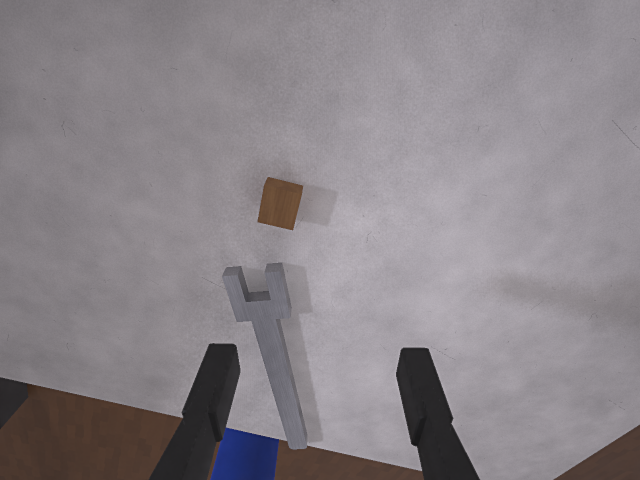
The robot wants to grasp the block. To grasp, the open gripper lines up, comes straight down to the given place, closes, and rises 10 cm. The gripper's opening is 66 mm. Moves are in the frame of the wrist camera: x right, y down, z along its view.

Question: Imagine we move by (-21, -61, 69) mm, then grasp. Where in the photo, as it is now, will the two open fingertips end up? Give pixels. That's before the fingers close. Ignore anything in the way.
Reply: (233, 220) and (337, 223)

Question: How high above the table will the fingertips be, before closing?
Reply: 8 mm

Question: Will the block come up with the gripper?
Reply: Yes.

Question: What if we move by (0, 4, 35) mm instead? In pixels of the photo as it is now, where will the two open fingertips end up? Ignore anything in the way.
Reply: (256, 341) and (381, 344)

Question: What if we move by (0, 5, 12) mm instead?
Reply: (245, 359) and (391, 362)
